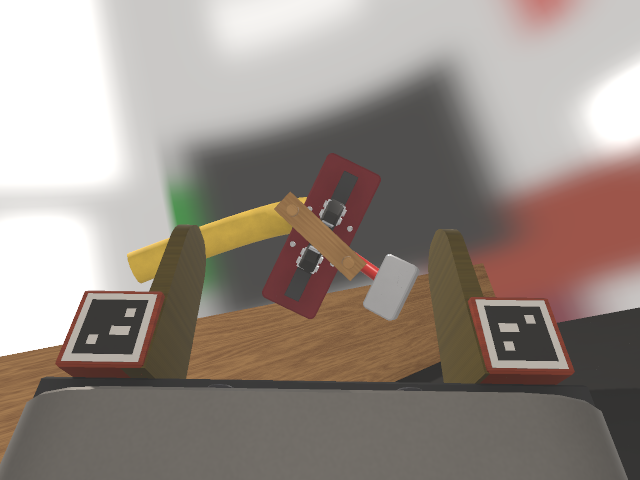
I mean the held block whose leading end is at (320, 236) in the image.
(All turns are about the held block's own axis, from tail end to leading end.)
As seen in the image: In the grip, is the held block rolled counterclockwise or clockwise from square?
Clockwise
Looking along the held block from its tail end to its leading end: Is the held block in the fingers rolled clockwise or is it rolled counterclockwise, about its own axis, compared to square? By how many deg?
17° counterclockwise
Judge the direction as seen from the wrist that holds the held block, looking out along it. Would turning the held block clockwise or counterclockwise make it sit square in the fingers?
Clockwise
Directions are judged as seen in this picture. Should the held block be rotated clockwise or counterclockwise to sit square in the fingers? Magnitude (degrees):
17° counterclockwise
